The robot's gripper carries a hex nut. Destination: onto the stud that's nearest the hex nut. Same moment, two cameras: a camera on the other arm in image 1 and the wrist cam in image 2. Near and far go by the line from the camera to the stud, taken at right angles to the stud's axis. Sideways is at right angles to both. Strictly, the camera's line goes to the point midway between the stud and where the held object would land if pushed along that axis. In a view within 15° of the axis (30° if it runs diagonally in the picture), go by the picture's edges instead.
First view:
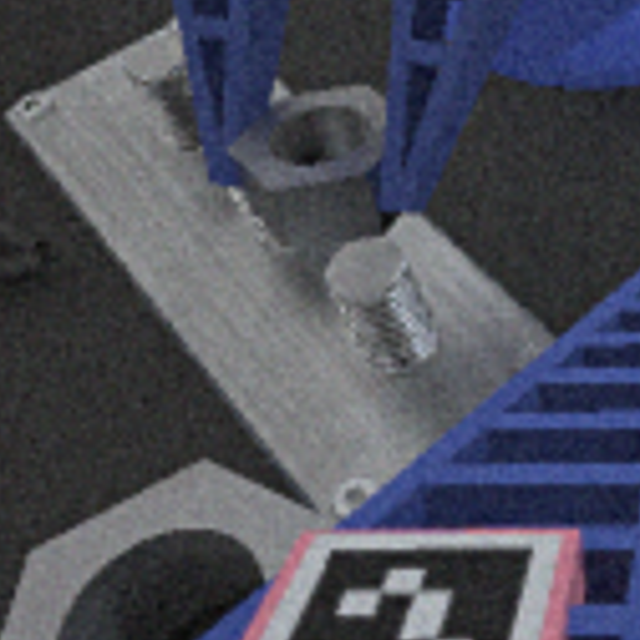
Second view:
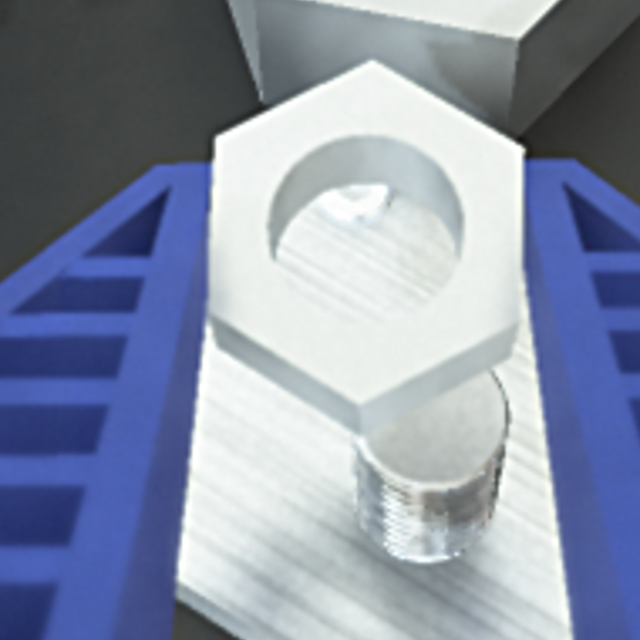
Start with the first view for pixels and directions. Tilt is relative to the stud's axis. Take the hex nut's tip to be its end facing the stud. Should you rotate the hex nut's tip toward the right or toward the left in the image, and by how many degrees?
Toward the right, 6°
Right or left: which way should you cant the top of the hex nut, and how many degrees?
Left, 6 degrees
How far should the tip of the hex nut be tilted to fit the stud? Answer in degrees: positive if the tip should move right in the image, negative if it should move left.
+6°
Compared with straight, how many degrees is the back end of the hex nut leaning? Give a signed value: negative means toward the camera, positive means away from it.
+5°
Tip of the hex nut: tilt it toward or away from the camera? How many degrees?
Away, 5°
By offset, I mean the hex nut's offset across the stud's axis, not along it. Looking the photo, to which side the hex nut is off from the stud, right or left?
Right
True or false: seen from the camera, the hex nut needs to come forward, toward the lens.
False
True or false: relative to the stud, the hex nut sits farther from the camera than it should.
False
